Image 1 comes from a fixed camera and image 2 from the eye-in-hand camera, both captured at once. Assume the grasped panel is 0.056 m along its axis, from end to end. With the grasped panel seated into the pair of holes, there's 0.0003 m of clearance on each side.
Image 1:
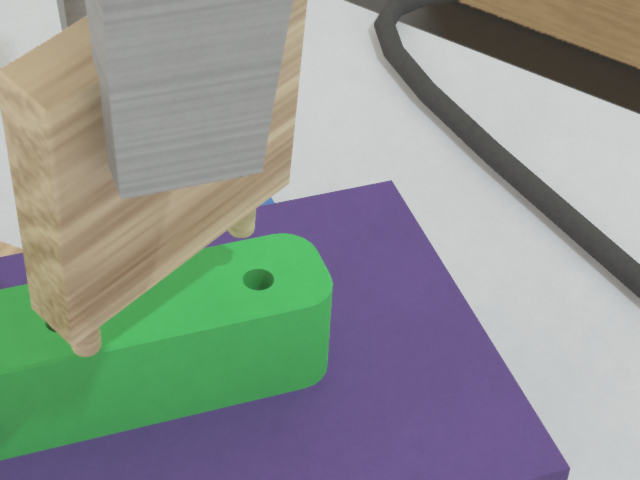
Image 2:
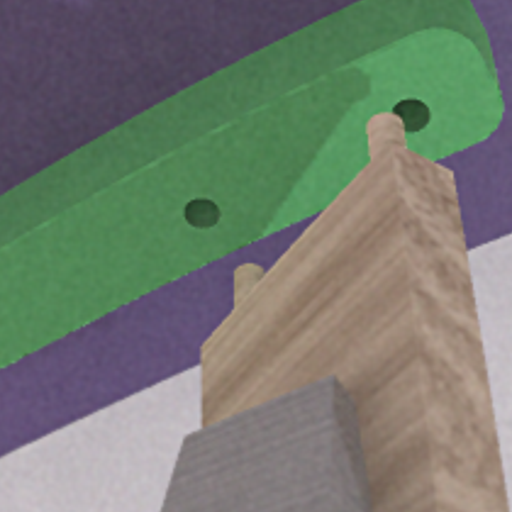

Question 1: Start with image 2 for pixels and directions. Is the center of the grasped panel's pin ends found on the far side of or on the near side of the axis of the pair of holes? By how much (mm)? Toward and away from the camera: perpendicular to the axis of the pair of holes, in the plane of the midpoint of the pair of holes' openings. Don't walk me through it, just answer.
2.0 mm to the far side

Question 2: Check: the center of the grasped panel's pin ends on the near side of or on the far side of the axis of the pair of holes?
Far side

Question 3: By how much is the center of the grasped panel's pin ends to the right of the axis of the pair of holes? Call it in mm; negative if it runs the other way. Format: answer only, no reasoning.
1.5

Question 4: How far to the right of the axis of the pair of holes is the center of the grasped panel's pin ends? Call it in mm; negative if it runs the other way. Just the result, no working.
1.5

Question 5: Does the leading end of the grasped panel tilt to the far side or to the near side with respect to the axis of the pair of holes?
Near side

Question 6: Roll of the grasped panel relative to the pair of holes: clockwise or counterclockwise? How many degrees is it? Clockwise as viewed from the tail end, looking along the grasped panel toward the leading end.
27° counterclockwise

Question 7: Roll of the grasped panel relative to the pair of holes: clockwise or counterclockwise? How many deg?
27° counterclockwise

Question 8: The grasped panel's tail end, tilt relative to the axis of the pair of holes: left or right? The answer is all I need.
Right

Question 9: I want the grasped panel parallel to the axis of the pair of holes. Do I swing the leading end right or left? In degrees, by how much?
5° right

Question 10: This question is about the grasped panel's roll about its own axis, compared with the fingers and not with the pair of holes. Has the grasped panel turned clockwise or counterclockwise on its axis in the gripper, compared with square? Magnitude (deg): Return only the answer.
27° counterclockwise

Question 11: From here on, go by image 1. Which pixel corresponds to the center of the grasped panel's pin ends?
(166, 285)

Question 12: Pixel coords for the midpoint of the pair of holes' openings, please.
(162, 299)

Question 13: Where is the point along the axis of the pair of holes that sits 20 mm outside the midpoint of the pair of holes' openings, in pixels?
(157, 195)

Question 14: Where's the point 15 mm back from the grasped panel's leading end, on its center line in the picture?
(165, 223)

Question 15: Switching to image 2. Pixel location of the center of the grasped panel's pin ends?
(312, 200)

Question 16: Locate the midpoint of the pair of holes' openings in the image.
(302, 164)

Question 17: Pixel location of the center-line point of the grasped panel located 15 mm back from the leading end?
(317, 294)

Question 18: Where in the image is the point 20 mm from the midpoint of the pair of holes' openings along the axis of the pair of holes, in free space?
(295, 259)

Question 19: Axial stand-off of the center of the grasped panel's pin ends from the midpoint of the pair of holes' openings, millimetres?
5.1 mm

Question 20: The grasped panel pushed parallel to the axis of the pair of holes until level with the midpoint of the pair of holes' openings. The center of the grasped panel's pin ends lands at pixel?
(313, 179)

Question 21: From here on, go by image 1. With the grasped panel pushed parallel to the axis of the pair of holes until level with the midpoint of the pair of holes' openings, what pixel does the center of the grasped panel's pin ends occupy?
(167, 311)

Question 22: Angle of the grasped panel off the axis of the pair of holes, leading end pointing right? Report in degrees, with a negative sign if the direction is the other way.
-1

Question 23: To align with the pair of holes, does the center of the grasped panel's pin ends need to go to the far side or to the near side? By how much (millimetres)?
2.4 mm to the far side

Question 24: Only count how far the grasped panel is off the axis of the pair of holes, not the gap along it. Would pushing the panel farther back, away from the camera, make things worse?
No
